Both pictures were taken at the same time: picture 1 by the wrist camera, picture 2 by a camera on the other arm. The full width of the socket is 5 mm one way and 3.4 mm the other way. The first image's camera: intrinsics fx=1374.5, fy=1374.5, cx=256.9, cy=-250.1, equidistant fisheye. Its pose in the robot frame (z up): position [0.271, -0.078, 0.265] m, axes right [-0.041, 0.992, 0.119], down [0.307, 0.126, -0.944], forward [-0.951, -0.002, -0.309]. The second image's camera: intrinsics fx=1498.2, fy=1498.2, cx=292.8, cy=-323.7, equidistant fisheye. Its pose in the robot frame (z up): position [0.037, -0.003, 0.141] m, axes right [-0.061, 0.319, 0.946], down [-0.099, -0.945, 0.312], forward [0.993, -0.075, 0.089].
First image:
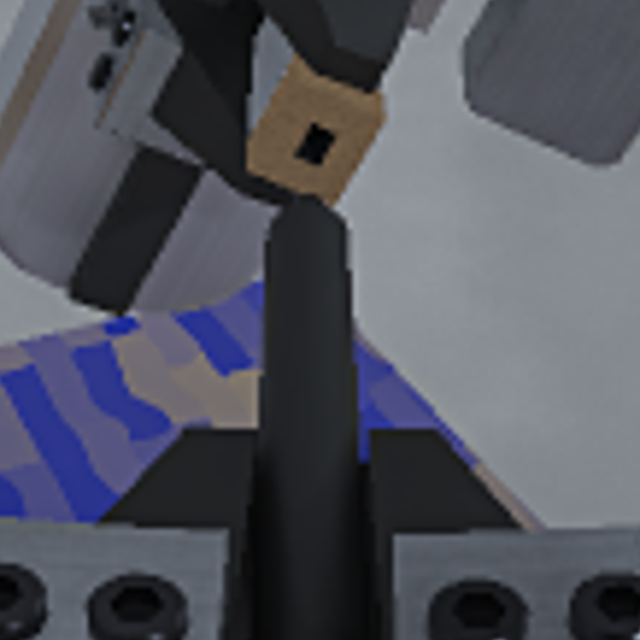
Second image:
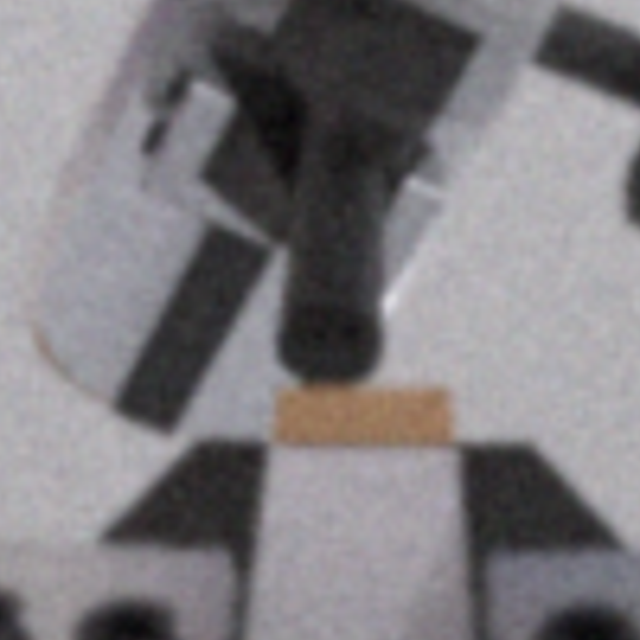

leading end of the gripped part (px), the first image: (306, 209)
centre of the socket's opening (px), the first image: (315, 145)
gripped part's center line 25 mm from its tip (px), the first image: (307, 338)
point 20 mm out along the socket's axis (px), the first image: (317, 232)
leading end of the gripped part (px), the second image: (327, 383)
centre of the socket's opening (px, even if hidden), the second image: (363, 450)
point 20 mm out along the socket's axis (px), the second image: (365, 333)
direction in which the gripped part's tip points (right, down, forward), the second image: [-0.05, 0.06, -1.00]
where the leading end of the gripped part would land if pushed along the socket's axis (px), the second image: (323, 446)
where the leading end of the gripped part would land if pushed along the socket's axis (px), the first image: (305, 166)

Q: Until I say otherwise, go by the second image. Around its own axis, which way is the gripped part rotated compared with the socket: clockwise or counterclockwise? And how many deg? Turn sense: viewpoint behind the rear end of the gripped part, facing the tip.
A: Can't tell exactly from this view: probably between 5 degrees clockwise and 29 degrees counterclockwise. A closer look or another angle would help.

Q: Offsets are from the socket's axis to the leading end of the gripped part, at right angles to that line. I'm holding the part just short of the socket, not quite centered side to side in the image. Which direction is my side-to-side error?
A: Leftward.

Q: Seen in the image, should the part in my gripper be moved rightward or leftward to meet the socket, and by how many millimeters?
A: Rightward, 3 mm

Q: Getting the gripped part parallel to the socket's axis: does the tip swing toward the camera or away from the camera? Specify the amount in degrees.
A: 0 degrees

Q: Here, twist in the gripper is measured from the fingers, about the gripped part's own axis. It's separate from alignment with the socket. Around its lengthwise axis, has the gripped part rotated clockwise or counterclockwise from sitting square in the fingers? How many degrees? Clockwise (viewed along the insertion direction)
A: Can't tell exactly from this view: somewhere between 32 degrees clockwise and 2 degrees counterclockwise. A closer look or another angle would help.

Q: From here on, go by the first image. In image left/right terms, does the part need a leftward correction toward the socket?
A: No
